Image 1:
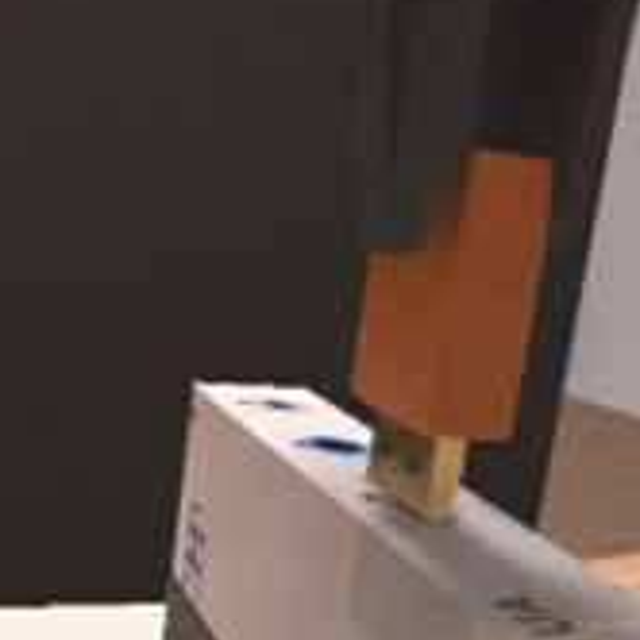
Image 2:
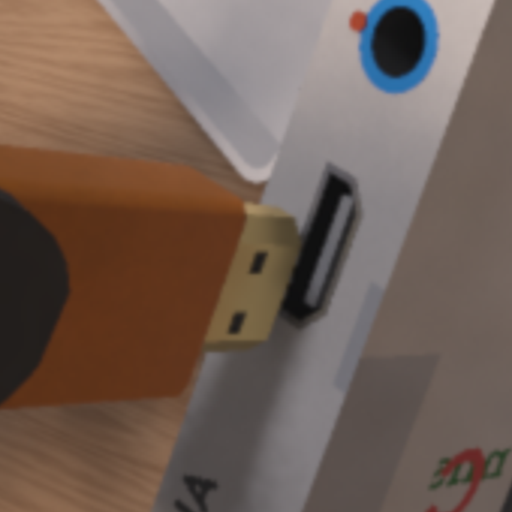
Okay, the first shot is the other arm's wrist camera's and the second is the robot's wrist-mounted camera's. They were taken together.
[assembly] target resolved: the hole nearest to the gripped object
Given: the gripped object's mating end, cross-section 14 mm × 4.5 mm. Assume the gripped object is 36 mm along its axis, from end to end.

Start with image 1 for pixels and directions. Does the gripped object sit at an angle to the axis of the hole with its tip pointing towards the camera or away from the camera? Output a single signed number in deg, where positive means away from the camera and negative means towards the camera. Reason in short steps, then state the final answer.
If it were straight, the gripped object would be seen about 74° from end-on
It's seen about 74° from end-on
Its back end leans 74 - 74 = 0°
Final answer: 0
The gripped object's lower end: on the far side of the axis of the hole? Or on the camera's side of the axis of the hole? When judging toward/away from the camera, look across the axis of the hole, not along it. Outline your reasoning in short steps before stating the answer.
Image 1: tip at (412, 497), hole at (413, 499)
Image 2: tip at (270, 282), hole at (322, 251)
Let g be the gap along the axis, d the offset away from image 1's camera, and s the offset to the right in image 1
s ≈ -0.1 mm
In image 1 it looks 0.1 mm out along the axis: 0.96 g + 0.28 d = 0.1
In image 2 it looks 4.4 mm out along the axis: 0.74 g - 0.54 d - 0.41 s = 4.4
Solving: g = 1.8 mm, d = -5.7 mm
Final answer: camera's side
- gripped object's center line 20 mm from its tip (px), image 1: (442, 311)
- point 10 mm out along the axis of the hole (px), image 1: (427, 412)
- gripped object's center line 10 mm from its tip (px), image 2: (176, 281)
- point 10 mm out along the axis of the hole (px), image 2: (231, 246)
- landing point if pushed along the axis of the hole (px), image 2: (285, 283)
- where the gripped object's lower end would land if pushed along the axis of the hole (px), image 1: (409, 513)
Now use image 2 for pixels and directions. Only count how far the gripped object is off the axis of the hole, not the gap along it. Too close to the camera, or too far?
Too far.
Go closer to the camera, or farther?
Closer.
